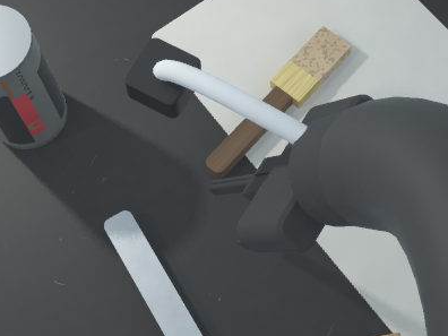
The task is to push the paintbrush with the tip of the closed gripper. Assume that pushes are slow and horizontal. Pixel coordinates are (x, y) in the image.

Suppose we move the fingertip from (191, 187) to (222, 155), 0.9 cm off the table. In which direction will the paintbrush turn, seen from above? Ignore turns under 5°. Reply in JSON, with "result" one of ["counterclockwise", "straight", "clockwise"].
{"result": "straight"}
